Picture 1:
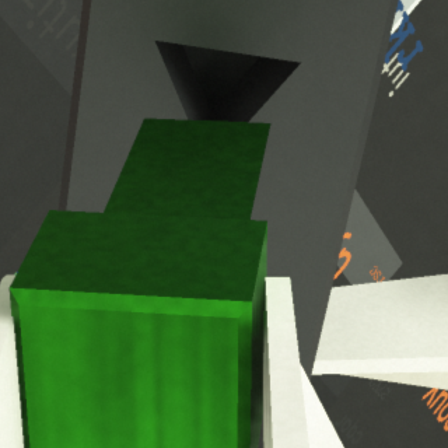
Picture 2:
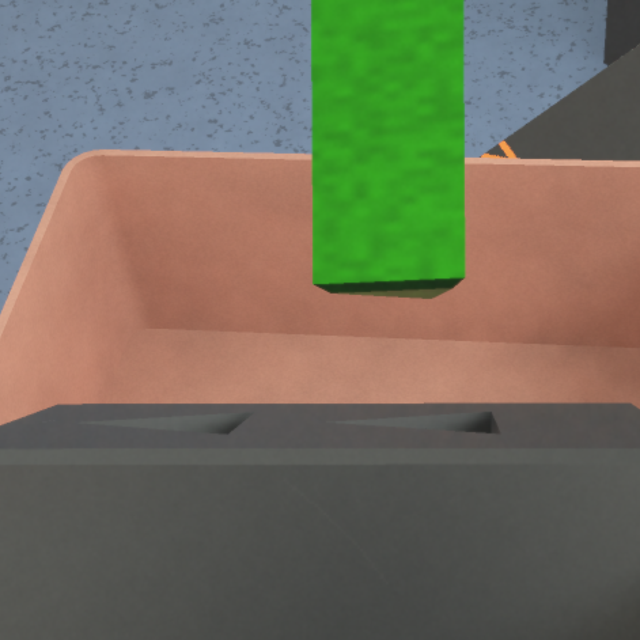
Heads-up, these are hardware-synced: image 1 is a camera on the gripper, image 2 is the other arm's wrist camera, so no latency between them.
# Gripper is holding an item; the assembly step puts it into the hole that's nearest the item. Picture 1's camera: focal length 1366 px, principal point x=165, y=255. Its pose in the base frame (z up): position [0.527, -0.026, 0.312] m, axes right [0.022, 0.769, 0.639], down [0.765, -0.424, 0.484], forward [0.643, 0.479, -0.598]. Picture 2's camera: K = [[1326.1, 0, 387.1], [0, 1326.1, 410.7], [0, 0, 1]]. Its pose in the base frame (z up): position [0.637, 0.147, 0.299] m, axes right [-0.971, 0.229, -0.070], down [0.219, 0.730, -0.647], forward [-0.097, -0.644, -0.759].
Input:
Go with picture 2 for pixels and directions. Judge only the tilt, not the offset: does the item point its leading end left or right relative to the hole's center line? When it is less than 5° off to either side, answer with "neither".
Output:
neither
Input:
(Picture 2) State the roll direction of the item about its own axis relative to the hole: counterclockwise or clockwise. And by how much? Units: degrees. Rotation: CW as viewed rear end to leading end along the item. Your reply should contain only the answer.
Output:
counterclockwise, 9°
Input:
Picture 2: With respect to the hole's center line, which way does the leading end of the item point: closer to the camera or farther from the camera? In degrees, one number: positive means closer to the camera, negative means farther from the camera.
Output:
6
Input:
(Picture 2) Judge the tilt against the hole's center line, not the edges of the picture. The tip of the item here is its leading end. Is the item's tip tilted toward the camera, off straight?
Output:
Yes.
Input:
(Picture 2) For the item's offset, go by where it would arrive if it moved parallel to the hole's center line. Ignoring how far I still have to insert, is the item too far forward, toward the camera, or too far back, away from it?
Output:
It's too far back.
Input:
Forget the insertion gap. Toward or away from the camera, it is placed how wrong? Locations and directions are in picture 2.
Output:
Too far away from the camera
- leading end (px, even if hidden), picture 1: x=208, y=151
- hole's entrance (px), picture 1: x=221, y=91
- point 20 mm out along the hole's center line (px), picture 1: x=219, y=157
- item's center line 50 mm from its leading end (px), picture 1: x=137, y=380
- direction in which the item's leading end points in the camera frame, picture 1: [0.15, -0.46, 0.87]
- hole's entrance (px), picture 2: x=438, y=422
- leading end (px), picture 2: x=405, y=293
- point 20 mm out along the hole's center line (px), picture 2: x=438, y=204
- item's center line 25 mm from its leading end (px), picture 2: x=403, y=24
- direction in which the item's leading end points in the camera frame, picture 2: [0.01, 1.00, 0.00]
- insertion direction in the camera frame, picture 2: [0.01, 0.99, 0.11]
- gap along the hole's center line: 11.9 mm
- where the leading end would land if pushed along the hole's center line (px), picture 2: x=405, y=420
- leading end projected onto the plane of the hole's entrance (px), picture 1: x=210, y=113
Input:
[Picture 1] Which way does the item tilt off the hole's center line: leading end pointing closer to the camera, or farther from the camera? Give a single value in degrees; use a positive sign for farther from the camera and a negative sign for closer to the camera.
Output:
0
